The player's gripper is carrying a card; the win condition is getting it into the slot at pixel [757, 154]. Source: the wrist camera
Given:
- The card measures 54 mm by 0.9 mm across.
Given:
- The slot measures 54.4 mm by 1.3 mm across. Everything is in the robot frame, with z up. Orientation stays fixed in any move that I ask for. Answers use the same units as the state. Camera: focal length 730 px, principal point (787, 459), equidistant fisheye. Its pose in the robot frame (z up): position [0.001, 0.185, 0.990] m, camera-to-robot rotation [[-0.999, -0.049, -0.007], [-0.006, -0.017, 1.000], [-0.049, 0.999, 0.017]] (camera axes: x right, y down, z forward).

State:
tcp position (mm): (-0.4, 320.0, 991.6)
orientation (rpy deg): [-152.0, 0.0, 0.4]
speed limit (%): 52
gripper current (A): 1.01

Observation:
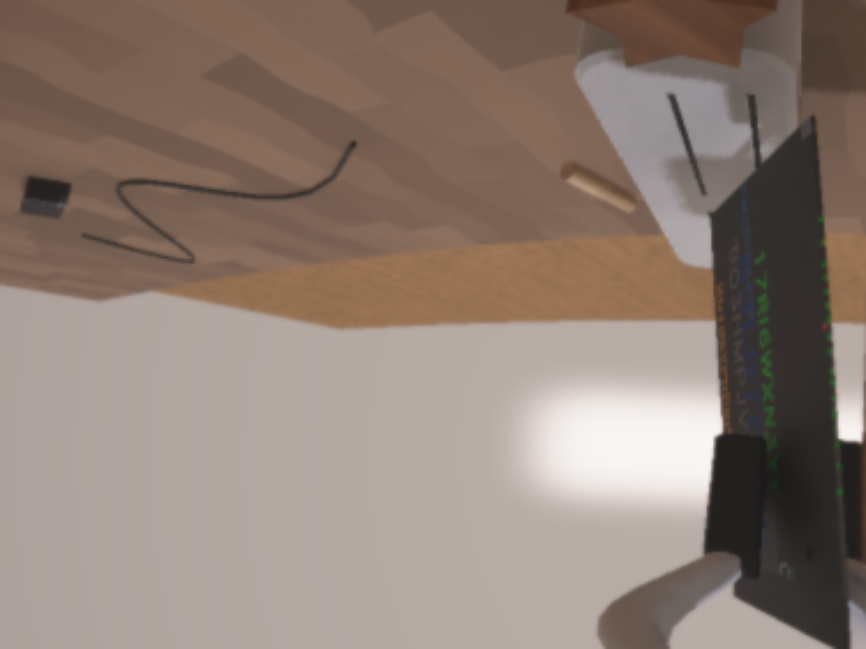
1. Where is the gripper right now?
(-0.4, 320.0, 991.6)
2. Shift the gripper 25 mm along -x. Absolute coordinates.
(-25.4, 320.0, 991.6)
